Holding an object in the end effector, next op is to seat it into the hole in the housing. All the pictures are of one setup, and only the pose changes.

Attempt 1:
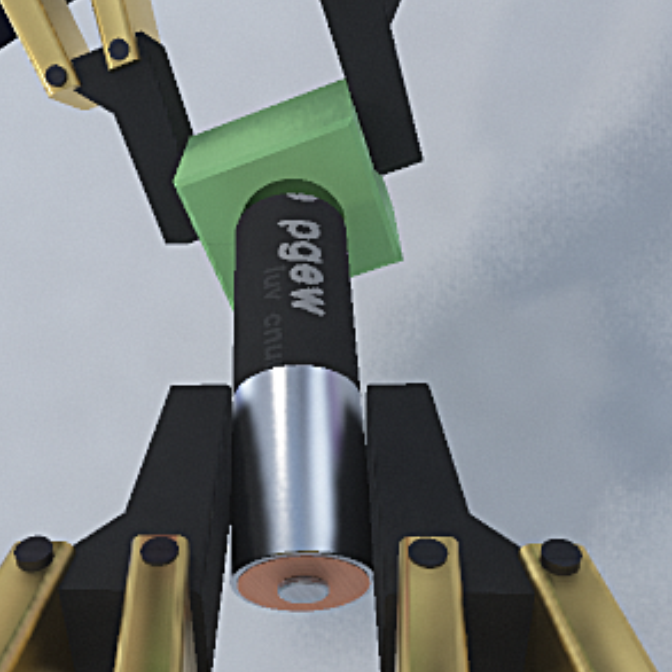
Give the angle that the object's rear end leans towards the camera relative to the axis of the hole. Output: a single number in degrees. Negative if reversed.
-22

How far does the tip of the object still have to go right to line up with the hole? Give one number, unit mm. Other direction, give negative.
0.4

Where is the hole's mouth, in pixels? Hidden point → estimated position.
(292, 229)

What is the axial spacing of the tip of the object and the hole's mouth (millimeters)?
9.1 mm

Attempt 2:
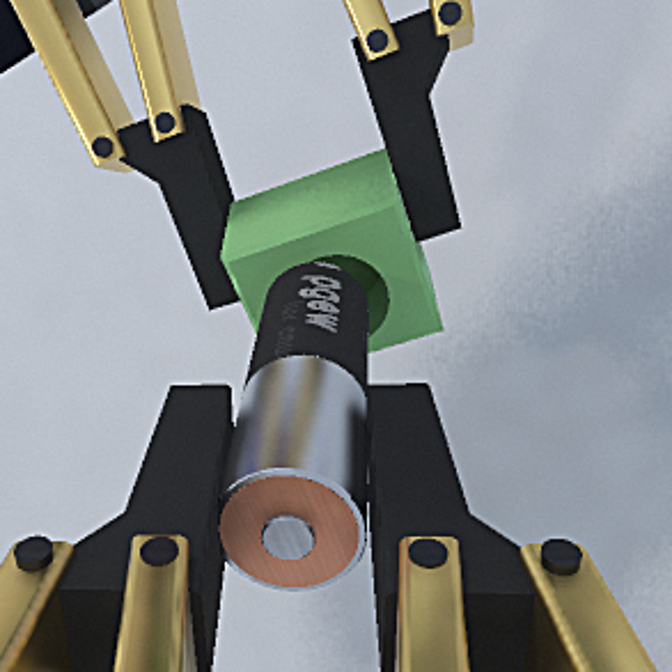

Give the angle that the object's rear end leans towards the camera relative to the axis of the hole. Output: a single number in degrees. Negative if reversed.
3

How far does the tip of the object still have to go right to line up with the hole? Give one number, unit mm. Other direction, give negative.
4.1

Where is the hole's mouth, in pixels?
(336, 302)

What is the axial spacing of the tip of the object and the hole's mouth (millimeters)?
3.2 mm

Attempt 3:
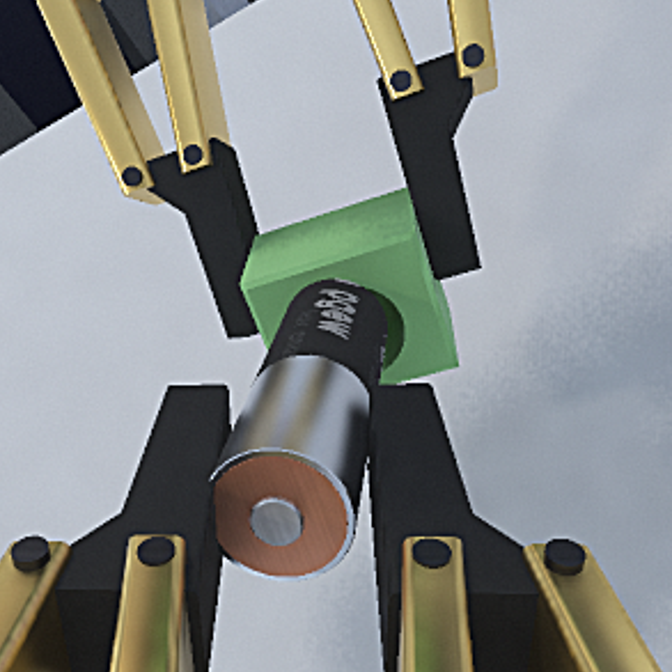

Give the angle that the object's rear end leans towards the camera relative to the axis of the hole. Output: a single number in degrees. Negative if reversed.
4

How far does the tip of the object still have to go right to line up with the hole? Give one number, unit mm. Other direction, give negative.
3.5

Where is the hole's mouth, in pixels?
(352, 333)

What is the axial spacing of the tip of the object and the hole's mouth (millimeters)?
2.7 mm

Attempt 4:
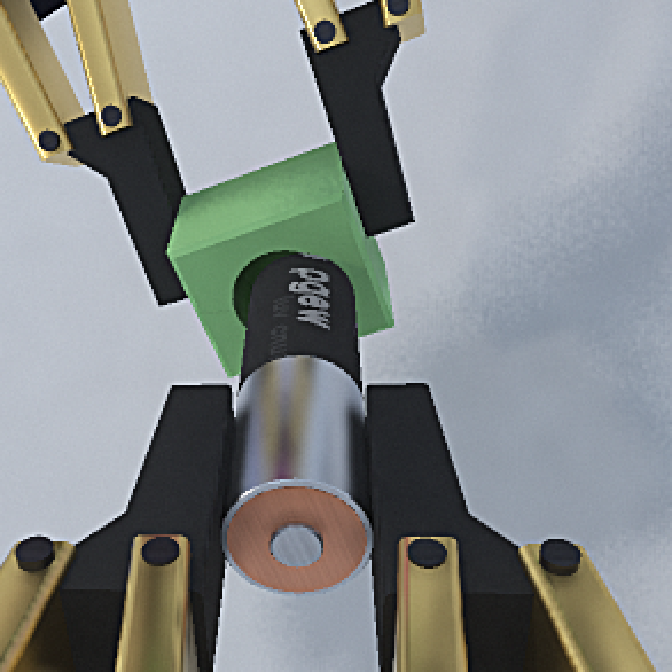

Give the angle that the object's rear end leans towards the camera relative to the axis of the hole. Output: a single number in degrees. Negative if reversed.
1

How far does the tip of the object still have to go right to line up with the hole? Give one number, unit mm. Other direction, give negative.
-3.5

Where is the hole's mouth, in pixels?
(285, 298)

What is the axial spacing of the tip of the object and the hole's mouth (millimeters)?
0.4 mm

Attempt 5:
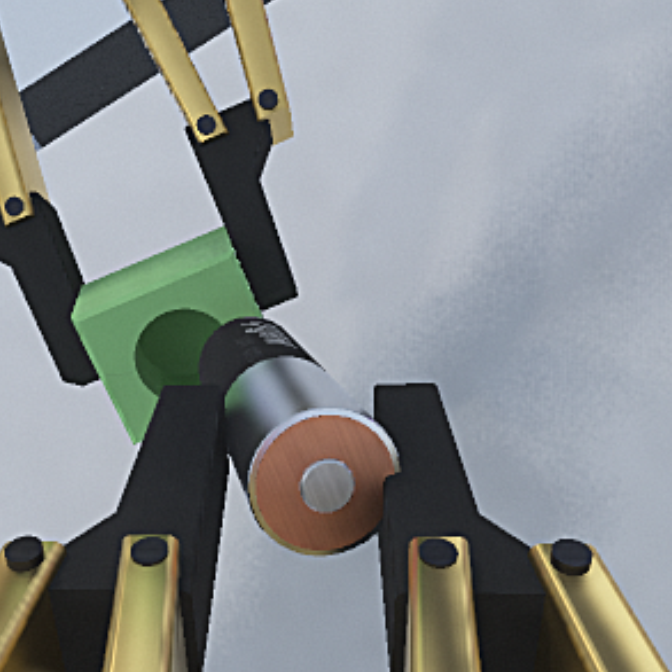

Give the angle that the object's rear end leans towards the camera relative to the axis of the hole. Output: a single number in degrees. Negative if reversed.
6

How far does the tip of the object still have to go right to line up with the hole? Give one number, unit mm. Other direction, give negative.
-13.0

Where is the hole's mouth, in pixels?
(184, 356)

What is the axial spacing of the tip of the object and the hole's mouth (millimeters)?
9.4 mm
